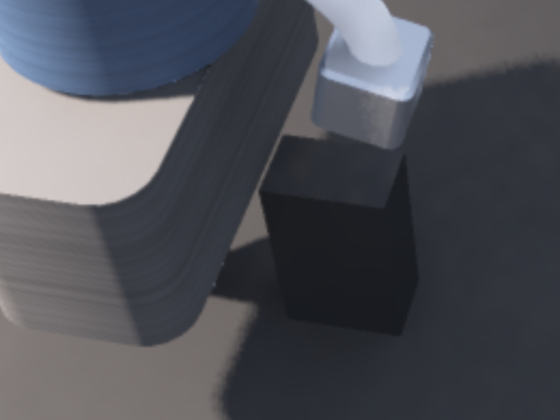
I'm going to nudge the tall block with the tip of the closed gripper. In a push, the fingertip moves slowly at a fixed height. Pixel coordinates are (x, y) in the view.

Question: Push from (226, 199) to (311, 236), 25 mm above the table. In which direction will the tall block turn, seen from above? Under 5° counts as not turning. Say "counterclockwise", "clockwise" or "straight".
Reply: straight
